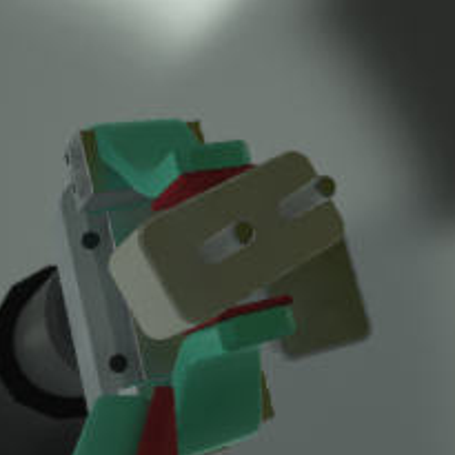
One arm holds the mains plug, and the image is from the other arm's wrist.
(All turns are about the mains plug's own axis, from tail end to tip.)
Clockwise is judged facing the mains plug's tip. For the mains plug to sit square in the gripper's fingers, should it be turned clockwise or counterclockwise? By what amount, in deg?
clockwise, 17°
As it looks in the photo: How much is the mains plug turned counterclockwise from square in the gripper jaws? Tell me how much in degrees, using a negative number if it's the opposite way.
17
